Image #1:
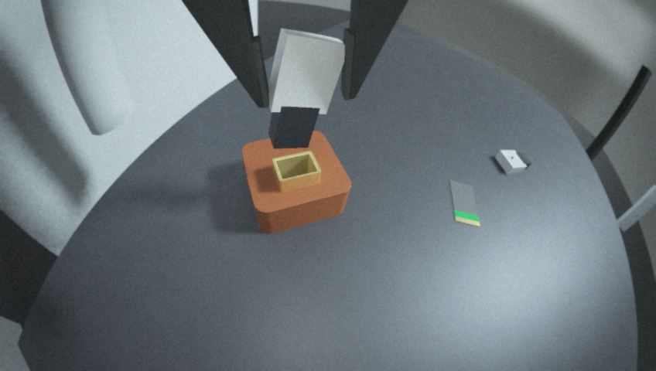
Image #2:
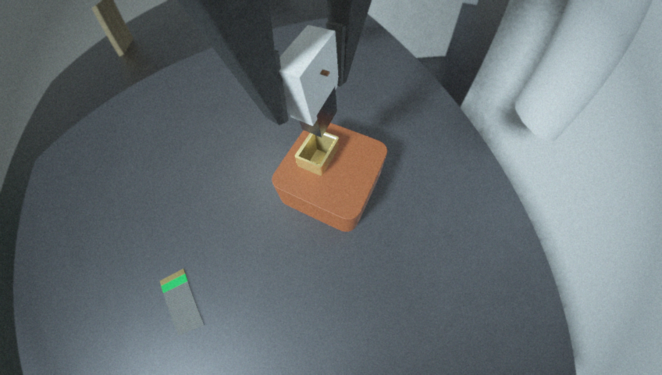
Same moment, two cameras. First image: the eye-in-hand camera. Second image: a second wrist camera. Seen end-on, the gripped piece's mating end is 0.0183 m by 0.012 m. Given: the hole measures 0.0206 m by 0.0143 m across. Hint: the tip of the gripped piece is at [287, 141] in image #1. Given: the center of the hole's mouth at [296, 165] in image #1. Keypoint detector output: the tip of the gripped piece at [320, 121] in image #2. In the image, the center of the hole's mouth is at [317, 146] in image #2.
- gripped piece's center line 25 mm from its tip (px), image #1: [298, 97]
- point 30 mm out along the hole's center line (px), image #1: [297, 122]
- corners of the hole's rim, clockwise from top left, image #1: [275, 160], [309, 153], [317, 170], [282, 178]
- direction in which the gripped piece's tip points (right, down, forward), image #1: [-0.29, 0.68, 0.68]
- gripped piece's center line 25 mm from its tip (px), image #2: [314, 94]
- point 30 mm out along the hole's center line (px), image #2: [313, 111]
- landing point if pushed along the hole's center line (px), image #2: [321, 141]
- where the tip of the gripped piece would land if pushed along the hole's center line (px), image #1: [287, 166]
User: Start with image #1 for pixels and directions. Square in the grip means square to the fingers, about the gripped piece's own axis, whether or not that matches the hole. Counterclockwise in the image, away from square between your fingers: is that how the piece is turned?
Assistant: Yes
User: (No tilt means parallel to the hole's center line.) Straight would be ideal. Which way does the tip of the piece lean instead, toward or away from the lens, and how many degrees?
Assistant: Toward the lens, 6°
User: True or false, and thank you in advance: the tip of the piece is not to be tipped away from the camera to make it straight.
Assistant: False
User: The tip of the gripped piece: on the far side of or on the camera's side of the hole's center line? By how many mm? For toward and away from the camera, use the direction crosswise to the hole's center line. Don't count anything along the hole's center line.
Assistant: 0.7 mm to the camera's side
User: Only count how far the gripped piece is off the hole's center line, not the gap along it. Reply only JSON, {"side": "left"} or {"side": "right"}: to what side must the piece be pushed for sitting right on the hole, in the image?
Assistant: {"side": "right"}
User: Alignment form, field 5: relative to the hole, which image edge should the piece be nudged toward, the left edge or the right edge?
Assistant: Right edge
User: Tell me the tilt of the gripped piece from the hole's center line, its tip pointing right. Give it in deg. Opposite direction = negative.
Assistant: -11
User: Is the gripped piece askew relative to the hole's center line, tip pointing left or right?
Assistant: left
